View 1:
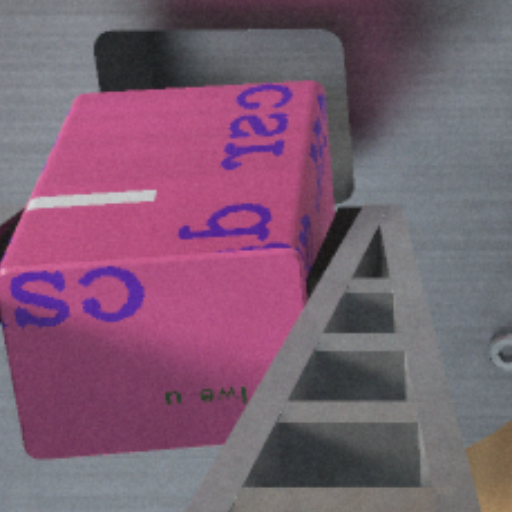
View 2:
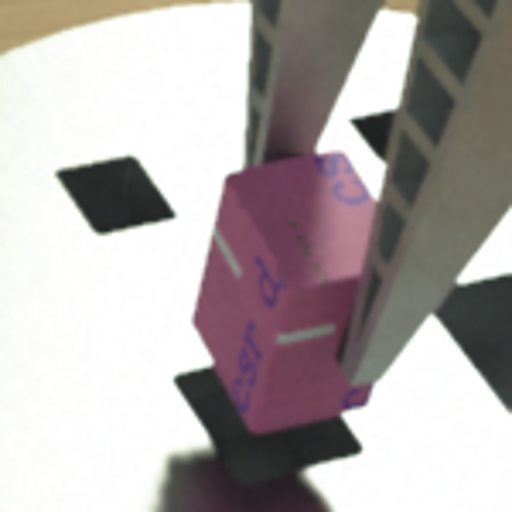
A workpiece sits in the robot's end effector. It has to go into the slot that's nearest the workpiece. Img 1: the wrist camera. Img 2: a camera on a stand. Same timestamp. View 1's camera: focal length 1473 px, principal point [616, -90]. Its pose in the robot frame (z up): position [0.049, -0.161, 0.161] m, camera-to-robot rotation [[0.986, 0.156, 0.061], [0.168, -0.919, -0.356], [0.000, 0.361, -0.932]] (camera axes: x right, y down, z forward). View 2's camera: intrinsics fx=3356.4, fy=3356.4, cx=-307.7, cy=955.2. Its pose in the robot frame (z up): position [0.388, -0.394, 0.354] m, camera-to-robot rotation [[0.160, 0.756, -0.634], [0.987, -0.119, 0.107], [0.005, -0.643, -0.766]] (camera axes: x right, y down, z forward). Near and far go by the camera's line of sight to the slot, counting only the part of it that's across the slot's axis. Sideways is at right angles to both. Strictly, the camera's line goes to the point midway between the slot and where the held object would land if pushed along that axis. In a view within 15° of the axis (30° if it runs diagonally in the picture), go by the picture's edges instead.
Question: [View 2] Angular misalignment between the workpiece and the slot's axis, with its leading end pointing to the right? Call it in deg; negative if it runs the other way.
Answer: -3
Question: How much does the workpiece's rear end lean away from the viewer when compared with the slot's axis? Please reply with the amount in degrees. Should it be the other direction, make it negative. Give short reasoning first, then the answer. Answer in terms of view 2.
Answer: Leading end at [278, 363]
20 mm back along its center line: [304, 266]
If it were straight, that would be at [298, 254]
The difference has a component of 9.4 px toward the viewer
At about 4.37 px/mm, that's 9.4 / 4.37 = 2.2 mm
Its rear end leans asin(2.2 / 20) = 6° that way, so its leading end points away from the viewer
So: -6
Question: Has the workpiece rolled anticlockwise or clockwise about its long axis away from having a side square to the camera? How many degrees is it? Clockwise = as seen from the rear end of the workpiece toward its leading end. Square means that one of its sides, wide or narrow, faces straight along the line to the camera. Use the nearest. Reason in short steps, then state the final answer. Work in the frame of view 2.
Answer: Across its leading end, its midline runs from [218, 377] to [338, 349]
Square to the camera, that would run from [214, 348] to [343, 379]
So it's rolled about 35° anticlockwise
So: anticlockwise, 35°
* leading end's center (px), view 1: [209, 170]
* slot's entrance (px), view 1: [226, 119]
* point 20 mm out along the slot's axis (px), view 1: [174, 223]
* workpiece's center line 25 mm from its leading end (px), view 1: [170, 323]
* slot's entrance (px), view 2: [267, 413]
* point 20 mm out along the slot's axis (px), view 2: [285, 308]
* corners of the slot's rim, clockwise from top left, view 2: [165, 374], [293, 344], [371, 454], [239, 485]
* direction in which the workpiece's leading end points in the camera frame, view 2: [-0.04, 0.55, 0.84]
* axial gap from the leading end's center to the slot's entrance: 10.3 mm
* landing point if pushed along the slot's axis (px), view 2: [269, 417]
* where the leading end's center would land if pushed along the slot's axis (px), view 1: [233, 119]
